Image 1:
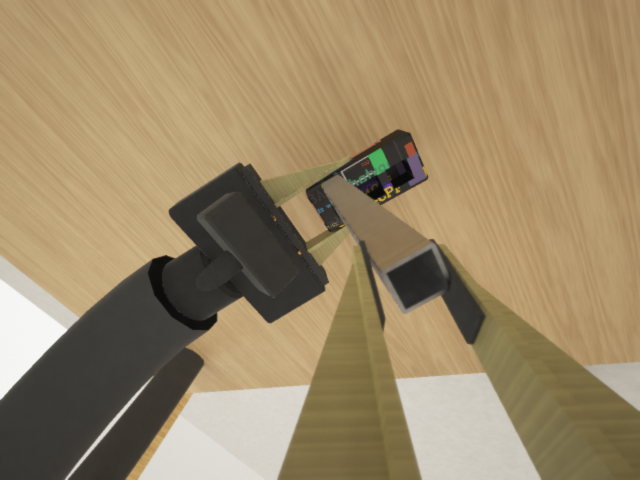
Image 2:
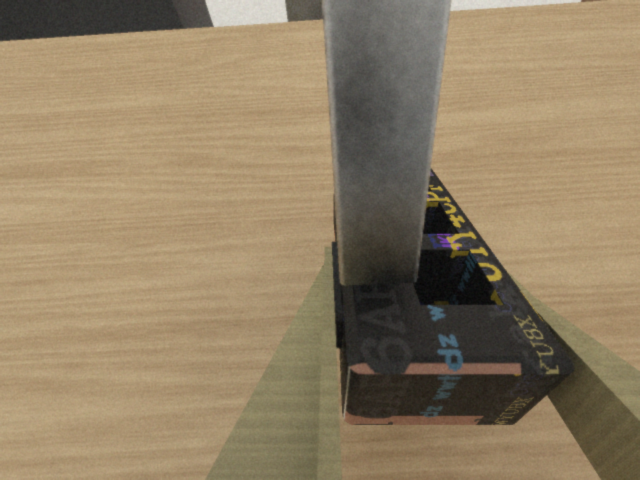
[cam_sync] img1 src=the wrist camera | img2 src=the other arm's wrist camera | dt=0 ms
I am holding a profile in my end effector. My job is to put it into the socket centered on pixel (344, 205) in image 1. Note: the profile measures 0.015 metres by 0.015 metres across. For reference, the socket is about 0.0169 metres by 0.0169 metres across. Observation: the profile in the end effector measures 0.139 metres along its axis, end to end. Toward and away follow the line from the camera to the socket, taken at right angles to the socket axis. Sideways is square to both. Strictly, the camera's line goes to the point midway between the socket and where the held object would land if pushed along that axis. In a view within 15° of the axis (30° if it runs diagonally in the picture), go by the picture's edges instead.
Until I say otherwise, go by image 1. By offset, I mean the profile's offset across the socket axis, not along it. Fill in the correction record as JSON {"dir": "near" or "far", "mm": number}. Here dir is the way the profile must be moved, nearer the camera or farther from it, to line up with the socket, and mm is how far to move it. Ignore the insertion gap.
{"dir": "far", "mm": 16.7}
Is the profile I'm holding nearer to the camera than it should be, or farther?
It's nearer than it should be.
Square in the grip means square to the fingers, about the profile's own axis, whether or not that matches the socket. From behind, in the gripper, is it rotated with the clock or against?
against
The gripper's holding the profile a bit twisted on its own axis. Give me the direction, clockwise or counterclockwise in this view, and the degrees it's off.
Counterclockwise, 28°
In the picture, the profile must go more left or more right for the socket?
More right
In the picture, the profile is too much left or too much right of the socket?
Too much left
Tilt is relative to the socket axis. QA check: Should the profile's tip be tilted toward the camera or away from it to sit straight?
The tip should be tilted 5° toward the camera.
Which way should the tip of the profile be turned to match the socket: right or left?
Right
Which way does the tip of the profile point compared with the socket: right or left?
Left
